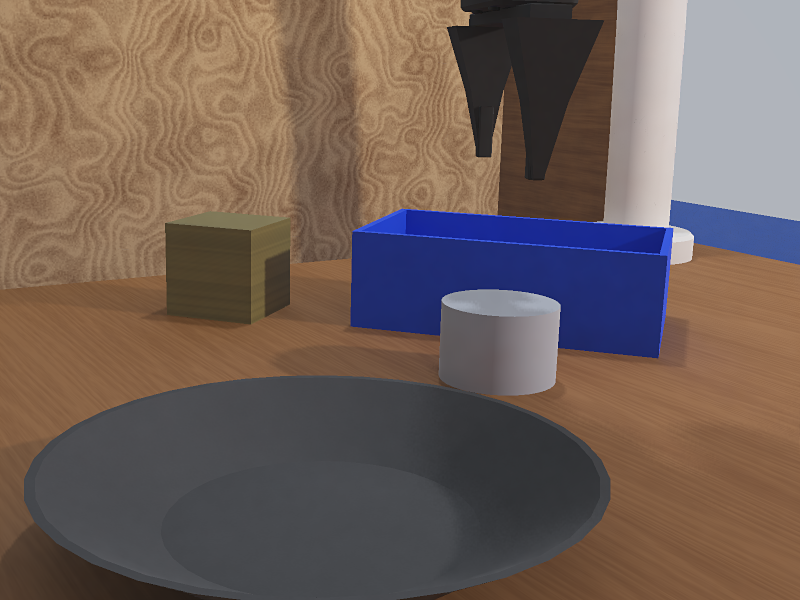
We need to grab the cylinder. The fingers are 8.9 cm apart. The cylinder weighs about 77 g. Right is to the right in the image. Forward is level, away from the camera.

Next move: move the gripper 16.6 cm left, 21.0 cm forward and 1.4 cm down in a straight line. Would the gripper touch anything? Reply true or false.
false
